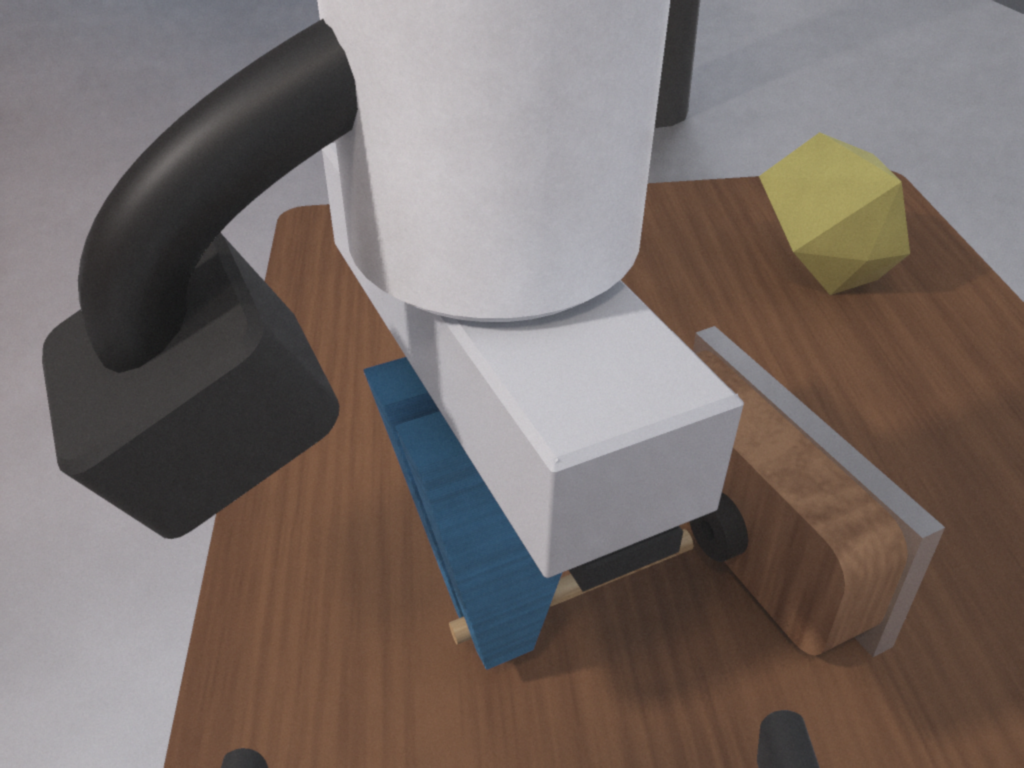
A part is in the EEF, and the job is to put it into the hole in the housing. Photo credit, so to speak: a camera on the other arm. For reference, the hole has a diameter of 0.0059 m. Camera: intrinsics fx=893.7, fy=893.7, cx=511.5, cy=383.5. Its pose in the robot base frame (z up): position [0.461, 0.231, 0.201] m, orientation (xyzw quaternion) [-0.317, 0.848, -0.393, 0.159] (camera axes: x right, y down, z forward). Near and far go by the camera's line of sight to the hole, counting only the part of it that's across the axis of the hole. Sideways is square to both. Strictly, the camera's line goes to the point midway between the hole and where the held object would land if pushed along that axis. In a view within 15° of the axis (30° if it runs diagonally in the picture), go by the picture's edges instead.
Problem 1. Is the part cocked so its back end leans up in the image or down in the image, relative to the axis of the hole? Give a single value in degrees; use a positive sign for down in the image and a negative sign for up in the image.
-1.0
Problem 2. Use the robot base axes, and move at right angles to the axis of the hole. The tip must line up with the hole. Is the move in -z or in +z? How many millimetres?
0.0 mm
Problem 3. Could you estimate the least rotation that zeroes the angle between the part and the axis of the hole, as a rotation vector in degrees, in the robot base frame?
[2, -1, 3]
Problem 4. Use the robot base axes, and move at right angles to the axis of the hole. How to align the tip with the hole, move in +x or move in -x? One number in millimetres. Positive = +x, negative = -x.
0.0
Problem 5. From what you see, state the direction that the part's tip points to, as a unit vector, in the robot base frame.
[-0.42, -0.91, 0.04]
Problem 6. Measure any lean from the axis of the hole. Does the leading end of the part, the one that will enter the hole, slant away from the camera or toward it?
toward
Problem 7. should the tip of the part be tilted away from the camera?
yes
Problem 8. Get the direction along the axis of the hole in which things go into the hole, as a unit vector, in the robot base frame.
[-0.38, -0.93, 0.00]
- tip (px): (687, 539)
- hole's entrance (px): (707, 530)
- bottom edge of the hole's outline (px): (712, 541)
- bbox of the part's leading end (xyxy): [681, 529, 693, 549]
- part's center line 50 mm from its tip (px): (512, 609)
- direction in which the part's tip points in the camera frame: [0.92, -0.30, 0.27]
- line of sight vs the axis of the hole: 62.8 degrees
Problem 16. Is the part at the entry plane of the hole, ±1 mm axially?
no
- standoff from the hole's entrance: 6.3 mm
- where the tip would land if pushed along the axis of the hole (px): (707, 530)
